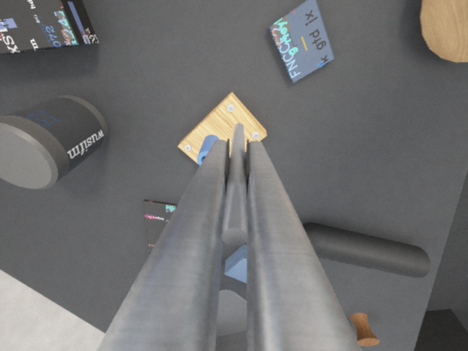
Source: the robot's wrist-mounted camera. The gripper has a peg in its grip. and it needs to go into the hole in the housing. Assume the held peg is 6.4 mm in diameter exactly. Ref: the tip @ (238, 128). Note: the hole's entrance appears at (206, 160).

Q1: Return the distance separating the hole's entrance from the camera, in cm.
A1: 13.0 cm
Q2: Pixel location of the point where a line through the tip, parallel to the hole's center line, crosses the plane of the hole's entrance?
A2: (238, 128)
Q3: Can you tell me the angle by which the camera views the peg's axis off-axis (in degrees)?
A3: 20 degrees
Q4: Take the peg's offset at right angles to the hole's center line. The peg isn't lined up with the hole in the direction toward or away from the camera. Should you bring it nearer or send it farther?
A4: Farther
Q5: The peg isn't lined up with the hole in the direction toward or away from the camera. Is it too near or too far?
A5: Too near
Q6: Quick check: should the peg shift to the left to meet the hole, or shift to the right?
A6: It should shift to the left.
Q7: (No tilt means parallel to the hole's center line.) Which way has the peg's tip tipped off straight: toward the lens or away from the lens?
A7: Away from the lens, by 2°.
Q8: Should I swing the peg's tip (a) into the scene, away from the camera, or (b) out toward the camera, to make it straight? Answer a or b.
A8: b
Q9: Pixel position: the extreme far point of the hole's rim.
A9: (205, 165)
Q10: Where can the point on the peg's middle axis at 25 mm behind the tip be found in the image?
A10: (238, 148)
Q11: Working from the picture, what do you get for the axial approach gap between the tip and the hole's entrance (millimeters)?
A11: 0.3 mm
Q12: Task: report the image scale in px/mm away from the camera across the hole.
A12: 1.4
